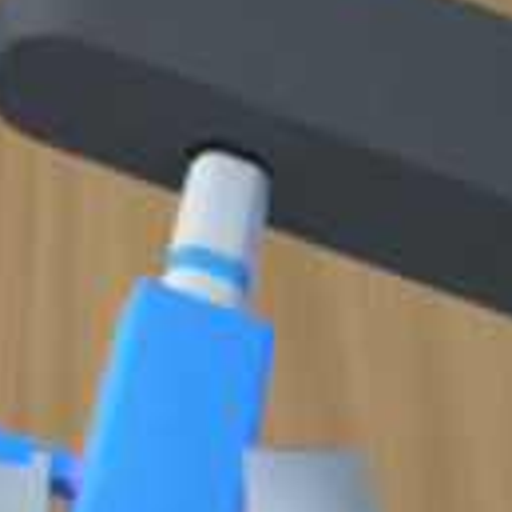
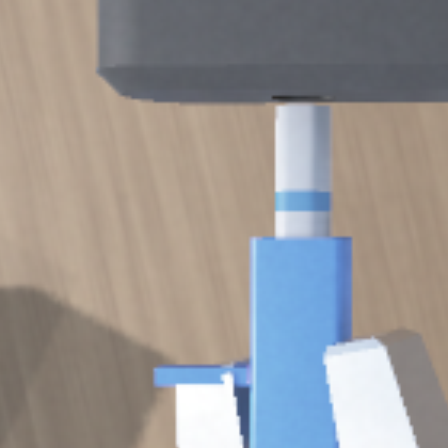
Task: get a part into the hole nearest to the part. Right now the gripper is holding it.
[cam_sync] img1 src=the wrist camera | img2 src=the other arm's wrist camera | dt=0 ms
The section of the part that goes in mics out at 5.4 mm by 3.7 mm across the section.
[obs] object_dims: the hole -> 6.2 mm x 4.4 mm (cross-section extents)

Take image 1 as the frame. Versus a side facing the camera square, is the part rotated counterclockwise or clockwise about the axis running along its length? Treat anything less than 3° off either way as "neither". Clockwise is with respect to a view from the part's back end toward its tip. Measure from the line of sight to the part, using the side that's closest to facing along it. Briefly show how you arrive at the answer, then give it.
Across its tip, its midline runs from (193, 163) to (267, 191)
Square to the camera, that would run from (191, 168) to (269, 186)
So it's rolled about 10° clockwise
Final answer: Clockwise
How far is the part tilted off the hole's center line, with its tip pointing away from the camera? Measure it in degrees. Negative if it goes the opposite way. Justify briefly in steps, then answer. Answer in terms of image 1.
If it were straight, the part would be seen about 45° from end-on
It's seen about 45° from end-on
Its back end leans 45 - 45 = 0°
Final answer: 0
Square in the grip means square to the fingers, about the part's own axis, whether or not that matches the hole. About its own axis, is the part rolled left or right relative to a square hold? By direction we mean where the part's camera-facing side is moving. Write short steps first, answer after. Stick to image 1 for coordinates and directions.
Across its tip, its midline runs from (193, 163) to (267, 191)
Square in the fingers, that would run from (191, 171) to (270, 182)
So it's rolled about 18° right
Final answer: Right
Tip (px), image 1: (230, 177)
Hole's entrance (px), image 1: (228, 170)
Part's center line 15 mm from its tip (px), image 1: (191, 348)
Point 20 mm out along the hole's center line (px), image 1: (175, 404)
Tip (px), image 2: (304, 106)
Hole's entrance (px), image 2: (303, 98)
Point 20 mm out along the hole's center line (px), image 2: (302, 298)
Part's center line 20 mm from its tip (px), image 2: (302, 307)
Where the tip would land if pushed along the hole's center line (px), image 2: (304, 98)
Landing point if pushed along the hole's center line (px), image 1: (232, 168)
